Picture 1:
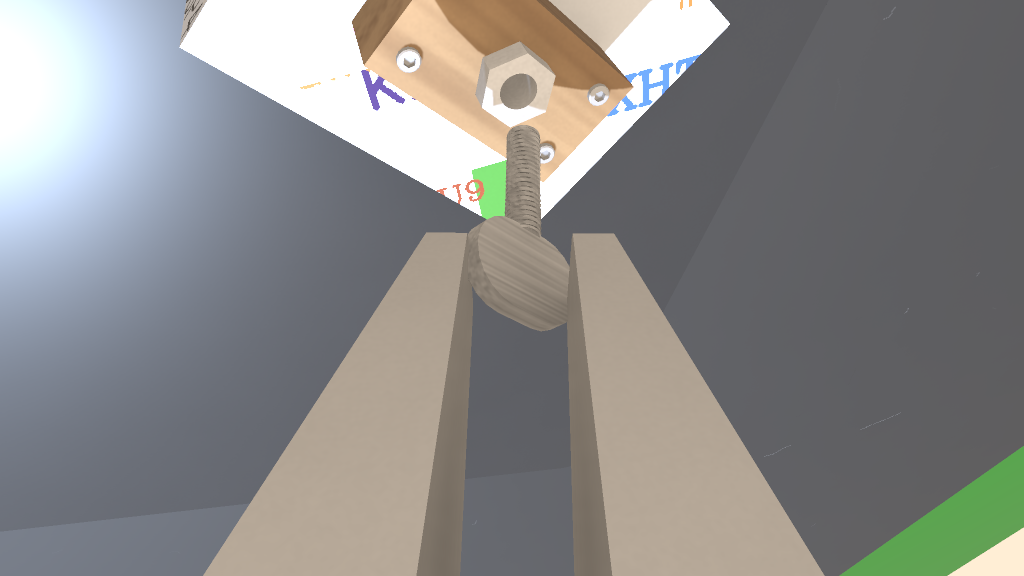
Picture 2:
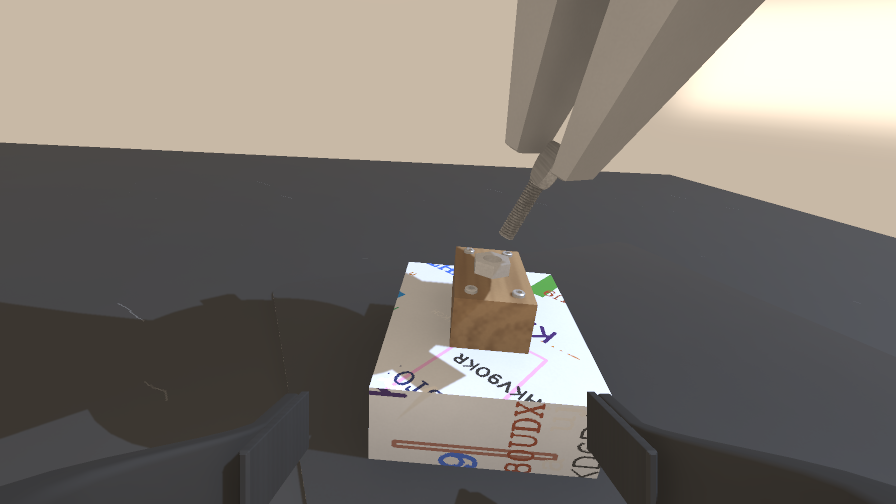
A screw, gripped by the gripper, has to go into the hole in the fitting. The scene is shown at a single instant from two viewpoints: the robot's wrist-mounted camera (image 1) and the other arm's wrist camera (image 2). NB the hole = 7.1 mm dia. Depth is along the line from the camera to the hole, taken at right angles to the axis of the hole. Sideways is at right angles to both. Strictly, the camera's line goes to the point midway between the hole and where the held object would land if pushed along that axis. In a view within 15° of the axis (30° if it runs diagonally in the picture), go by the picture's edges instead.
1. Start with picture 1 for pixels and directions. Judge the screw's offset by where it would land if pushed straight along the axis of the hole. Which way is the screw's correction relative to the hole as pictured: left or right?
Right
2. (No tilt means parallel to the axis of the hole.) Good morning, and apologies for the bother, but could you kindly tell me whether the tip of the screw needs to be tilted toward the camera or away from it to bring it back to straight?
Away
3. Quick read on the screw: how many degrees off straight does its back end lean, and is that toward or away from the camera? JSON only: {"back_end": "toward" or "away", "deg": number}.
{"back_end": "away", "deg": 5}
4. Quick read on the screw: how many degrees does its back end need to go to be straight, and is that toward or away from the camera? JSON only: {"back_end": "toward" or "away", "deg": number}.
{"back_end": "toward", "deg": 5}
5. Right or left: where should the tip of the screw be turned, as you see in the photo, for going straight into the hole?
left
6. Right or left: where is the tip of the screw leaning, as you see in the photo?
right
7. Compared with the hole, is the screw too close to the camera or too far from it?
Too far
